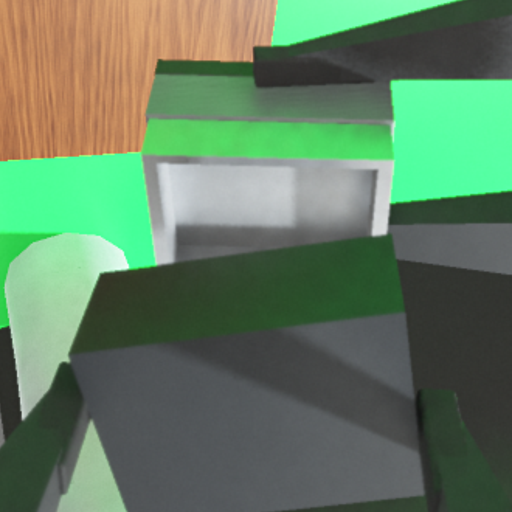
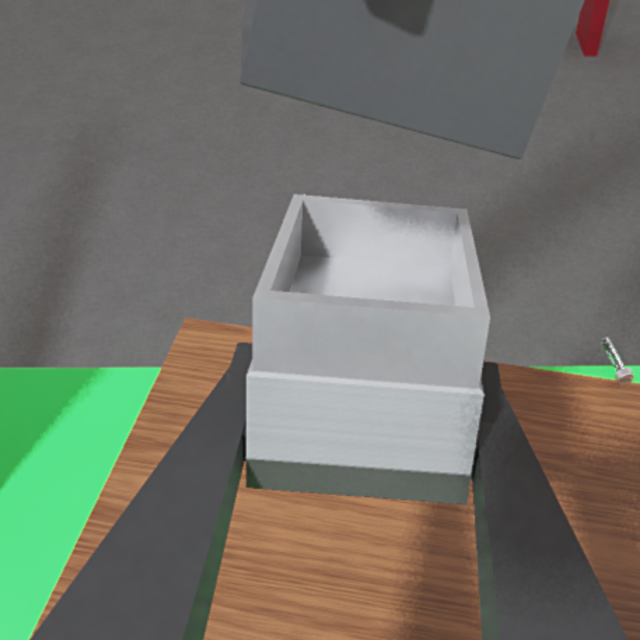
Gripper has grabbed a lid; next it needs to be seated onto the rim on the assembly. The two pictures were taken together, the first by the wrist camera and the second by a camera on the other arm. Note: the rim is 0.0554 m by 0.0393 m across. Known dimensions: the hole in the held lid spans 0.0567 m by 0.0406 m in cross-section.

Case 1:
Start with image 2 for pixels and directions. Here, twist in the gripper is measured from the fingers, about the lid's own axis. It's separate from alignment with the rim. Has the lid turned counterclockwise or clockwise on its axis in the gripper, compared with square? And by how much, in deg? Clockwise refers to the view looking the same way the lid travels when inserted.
14° counterclockwise
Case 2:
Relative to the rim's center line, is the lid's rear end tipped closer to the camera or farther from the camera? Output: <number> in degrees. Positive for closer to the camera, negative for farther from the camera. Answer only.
+1
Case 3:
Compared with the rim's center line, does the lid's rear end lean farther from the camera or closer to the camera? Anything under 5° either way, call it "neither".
neither
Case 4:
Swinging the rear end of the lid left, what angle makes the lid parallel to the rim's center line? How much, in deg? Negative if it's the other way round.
+12
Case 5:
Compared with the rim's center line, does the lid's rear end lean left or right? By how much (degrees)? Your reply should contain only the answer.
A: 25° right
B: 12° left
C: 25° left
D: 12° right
D
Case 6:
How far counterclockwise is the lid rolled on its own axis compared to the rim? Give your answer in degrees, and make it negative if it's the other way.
+10
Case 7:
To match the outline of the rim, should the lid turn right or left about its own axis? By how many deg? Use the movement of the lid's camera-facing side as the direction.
10° left
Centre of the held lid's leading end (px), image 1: [263, 340]
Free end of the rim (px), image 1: [268, 227]
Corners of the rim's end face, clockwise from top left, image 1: [140, 154], [394, 160], [379, 291], [158, 286]
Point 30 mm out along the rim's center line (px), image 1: [262, 318]
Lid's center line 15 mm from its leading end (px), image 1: [260, 382]
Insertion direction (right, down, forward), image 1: [0.01, -0.73, 0.68]
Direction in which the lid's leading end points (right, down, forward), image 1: [0.00, -0.57, 0.82]
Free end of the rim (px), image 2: [377, 246]
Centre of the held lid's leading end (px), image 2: [363, 76]
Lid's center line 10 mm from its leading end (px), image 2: [379, 19]
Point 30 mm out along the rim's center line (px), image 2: [389, 89]
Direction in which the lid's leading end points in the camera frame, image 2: [-0.30, 0.84, 0.46]
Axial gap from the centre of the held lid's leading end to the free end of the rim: 31.8 mm
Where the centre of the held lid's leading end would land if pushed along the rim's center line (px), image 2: [352, 244]
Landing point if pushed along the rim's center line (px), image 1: [269, 243]
